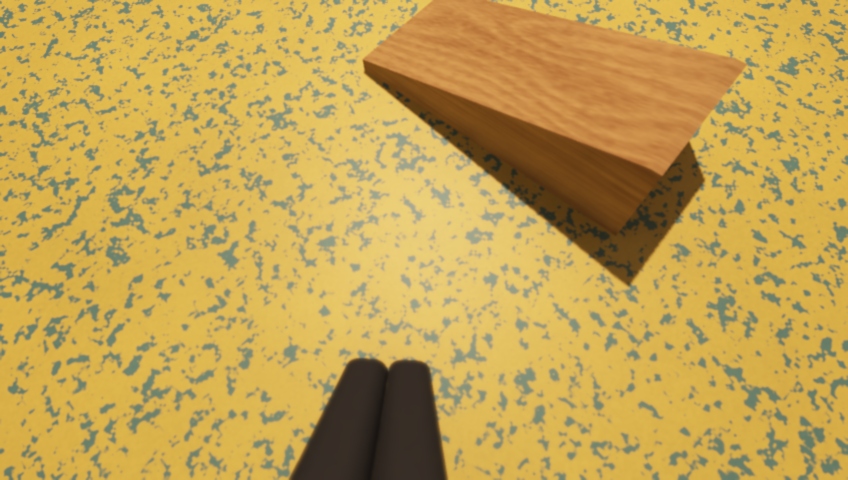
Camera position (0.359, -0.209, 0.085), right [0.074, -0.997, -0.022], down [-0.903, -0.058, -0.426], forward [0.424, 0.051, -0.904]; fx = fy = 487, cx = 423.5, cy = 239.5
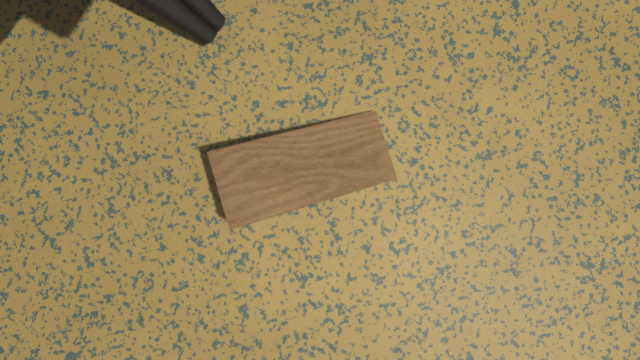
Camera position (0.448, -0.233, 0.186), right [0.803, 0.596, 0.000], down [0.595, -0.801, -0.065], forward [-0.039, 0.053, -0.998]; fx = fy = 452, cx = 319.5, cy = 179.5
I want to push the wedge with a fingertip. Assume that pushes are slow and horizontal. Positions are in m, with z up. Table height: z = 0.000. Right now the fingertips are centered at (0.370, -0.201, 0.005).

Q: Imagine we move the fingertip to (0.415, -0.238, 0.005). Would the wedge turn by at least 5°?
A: Yes.

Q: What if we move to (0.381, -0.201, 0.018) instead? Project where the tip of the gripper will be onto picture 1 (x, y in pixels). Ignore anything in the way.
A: (389, 299)

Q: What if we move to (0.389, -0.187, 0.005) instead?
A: (317, 273)
